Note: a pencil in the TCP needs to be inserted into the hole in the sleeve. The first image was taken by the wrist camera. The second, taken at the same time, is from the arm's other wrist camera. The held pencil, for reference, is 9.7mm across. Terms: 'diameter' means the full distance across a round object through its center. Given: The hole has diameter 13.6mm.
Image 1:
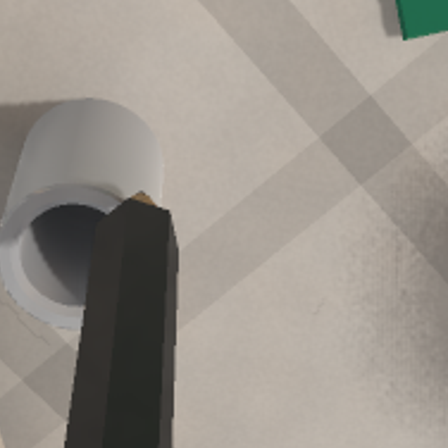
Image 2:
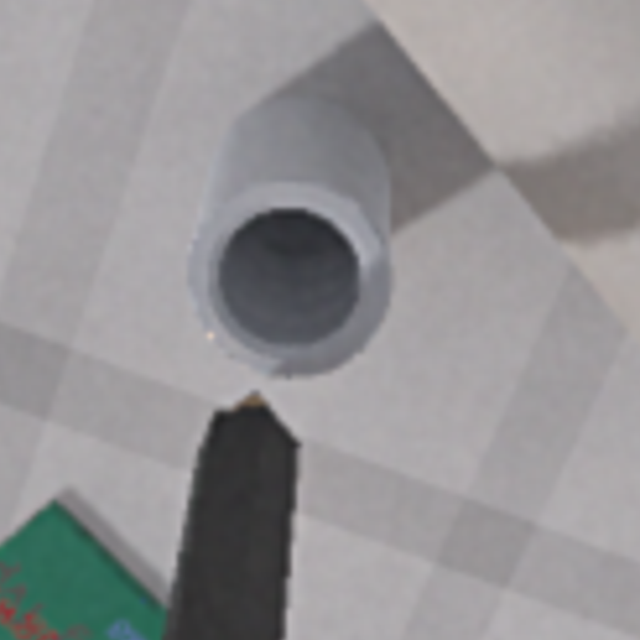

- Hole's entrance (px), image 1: (75, 259)
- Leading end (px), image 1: (141, 194)
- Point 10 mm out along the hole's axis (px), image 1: (68, 293)
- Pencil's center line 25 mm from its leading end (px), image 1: (134, 278)
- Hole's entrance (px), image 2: (289, 281)
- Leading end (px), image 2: (255, 395)
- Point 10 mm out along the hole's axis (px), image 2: (286, 316)
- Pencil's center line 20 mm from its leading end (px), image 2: (244, 479)
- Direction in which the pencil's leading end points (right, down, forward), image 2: [-0.03, -0.53, 0.85]
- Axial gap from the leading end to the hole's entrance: 0 mm
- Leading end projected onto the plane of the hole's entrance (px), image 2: (255, 395)
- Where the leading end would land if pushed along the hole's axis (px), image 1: (141, 194)

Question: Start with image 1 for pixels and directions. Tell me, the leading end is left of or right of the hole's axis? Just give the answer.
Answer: Right

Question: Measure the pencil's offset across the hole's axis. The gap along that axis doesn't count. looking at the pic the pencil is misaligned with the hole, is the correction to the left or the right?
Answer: to the left

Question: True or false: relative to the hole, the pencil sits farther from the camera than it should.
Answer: False

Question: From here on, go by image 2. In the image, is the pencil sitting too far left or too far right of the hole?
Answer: Left

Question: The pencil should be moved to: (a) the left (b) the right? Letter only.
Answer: b
